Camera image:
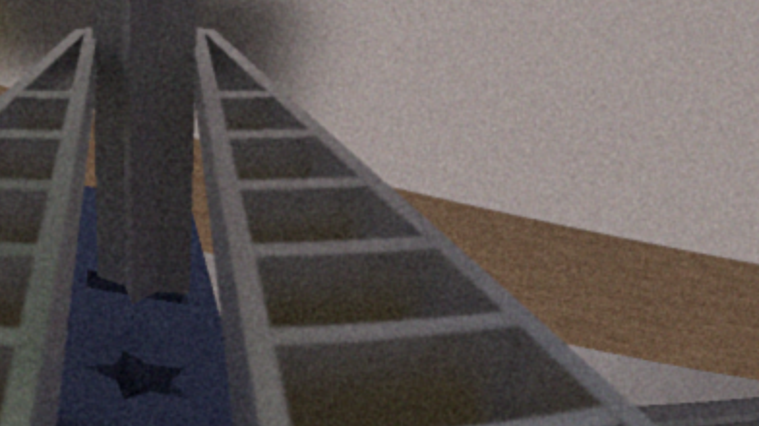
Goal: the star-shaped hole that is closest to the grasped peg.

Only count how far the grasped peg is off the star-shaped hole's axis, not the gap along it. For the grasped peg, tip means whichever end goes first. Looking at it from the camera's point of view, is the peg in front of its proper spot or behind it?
behind

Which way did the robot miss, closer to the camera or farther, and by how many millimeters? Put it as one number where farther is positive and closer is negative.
+12.8 mm

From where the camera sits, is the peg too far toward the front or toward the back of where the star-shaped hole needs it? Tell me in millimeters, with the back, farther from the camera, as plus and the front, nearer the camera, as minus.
+12.8 mm

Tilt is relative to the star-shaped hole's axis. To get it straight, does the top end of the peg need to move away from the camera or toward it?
Away

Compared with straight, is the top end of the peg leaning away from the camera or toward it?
Toward

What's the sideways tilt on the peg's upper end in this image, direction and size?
Left, 10°

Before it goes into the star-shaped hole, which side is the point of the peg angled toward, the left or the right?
It's angled toward the right.

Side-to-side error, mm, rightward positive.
-2.5 mm
